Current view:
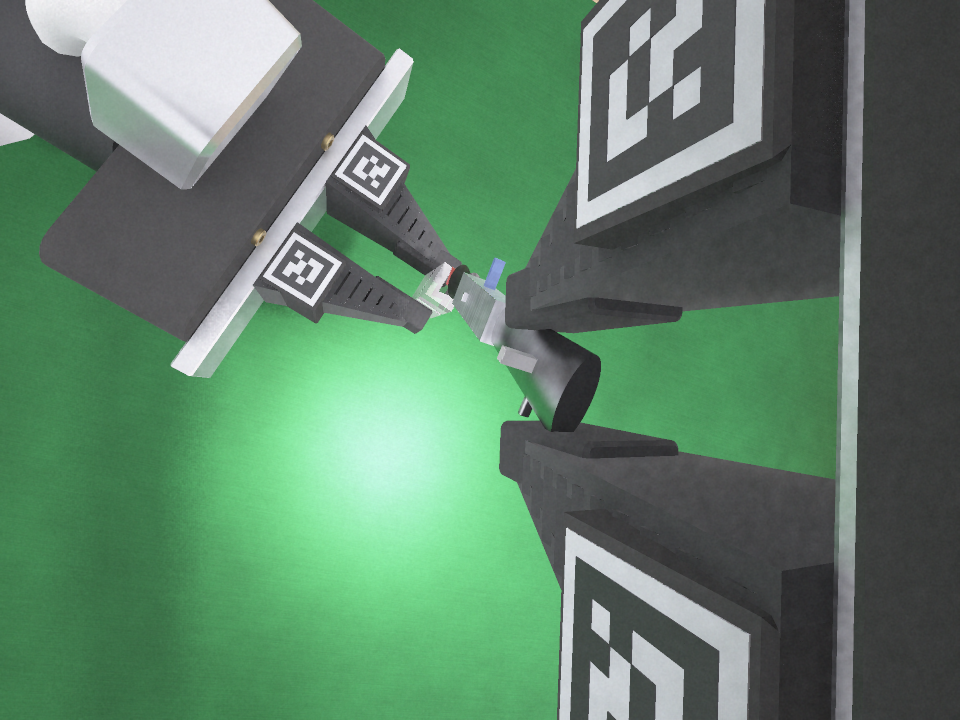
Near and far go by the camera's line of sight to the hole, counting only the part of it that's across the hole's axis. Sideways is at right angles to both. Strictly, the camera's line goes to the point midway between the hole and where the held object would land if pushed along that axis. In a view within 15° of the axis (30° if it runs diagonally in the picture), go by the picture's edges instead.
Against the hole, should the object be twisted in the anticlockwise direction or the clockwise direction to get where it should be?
clockwise

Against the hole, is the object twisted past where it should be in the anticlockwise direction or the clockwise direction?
anticlockwise

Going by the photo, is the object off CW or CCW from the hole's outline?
It's off 15.5° CCW.

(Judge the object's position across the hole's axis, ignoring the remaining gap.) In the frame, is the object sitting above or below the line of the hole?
Above

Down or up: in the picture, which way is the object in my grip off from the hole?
up

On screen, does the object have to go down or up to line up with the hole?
Down

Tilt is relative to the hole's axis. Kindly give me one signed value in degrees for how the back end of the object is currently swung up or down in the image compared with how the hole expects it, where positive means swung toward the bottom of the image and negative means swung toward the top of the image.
+12.9°

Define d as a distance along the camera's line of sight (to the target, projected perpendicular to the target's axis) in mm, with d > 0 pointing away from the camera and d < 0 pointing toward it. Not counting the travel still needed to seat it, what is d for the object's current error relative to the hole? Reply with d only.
-1

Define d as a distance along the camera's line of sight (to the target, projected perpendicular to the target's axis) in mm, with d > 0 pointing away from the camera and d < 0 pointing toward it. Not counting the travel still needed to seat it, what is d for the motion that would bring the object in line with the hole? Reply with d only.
1

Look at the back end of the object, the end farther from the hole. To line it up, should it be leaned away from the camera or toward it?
Away

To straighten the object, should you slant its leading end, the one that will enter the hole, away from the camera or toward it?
toward
